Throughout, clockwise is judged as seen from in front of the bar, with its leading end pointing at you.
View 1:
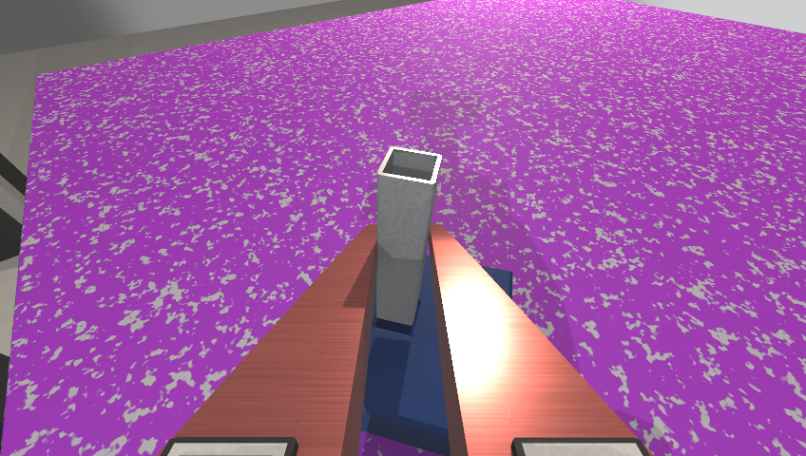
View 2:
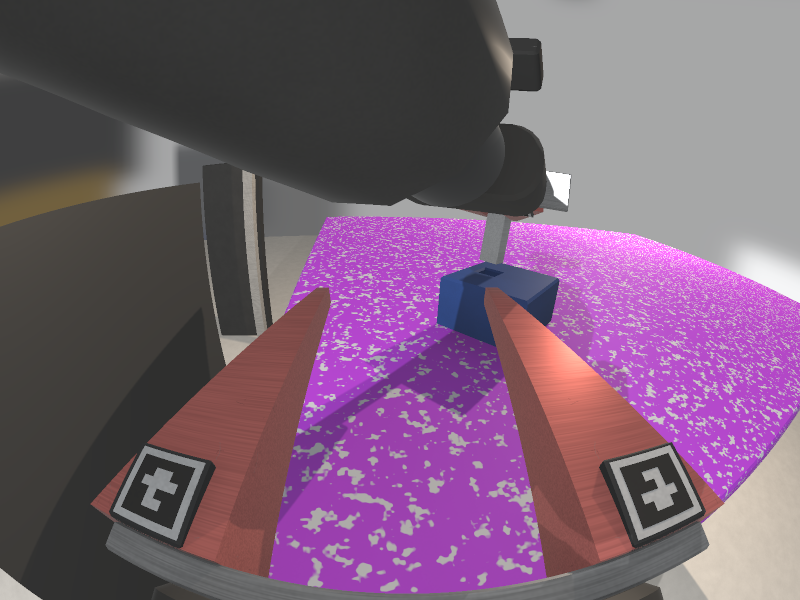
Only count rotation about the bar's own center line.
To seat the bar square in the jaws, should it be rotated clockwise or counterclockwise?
clockwise

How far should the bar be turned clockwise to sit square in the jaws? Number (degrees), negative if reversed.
12
